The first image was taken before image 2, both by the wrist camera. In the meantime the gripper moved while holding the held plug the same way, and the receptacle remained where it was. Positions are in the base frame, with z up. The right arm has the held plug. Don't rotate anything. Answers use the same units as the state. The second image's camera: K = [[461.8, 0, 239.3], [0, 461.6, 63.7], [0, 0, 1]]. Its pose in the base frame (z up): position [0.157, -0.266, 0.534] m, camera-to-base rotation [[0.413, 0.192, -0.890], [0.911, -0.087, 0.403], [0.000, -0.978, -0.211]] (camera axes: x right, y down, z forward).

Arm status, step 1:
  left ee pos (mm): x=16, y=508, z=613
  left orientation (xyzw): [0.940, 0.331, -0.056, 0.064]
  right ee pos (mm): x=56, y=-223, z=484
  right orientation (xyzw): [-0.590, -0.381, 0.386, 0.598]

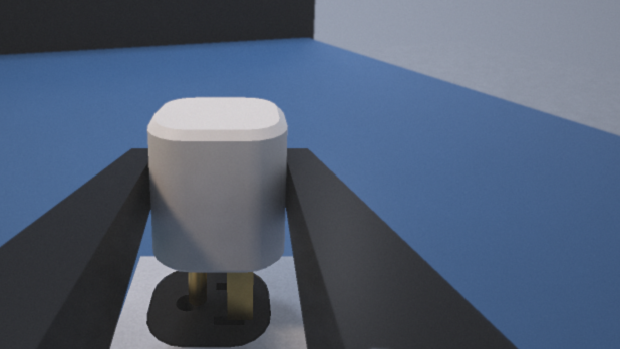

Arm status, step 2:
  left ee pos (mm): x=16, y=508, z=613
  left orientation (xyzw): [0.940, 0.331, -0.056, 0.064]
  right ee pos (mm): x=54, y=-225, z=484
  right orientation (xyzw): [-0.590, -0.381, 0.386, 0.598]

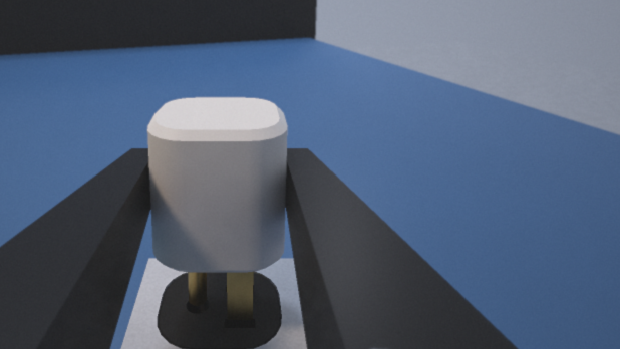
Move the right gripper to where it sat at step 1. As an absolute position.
x=56, y=-223, z=484

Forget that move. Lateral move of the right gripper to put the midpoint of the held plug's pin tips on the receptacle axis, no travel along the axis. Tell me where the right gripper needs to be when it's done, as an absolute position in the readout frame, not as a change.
x=54, y=-225, z=484
